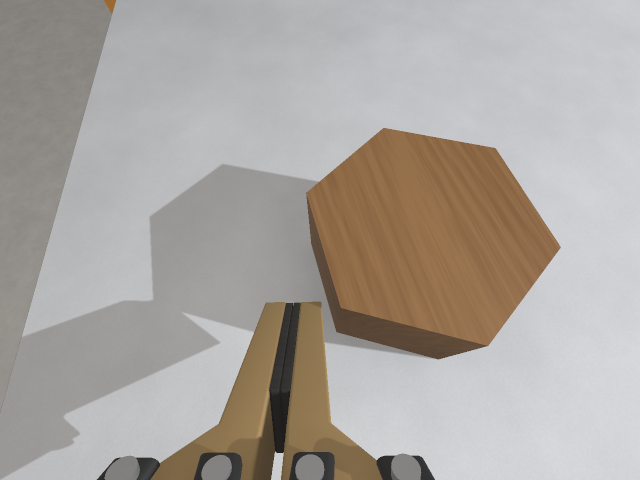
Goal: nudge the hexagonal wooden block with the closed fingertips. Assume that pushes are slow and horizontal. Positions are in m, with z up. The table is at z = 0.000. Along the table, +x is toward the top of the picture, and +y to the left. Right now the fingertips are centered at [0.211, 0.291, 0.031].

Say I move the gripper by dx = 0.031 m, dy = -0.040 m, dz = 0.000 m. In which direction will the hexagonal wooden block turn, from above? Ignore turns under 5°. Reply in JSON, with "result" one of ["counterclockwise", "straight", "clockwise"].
{"result": "straight"}

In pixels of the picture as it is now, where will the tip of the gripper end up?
[404, 242]

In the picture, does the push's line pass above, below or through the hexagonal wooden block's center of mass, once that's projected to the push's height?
Through it

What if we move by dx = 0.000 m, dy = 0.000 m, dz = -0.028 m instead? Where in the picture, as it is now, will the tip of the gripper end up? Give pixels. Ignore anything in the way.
[300, 339]

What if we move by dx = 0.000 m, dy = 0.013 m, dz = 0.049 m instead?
[203, 281]

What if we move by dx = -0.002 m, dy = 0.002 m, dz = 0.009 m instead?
[286, 330]

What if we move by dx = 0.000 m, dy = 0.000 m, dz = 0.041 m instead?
[277, 293]

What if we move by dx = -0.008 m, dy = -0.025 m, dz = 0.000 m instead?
[372, 354]
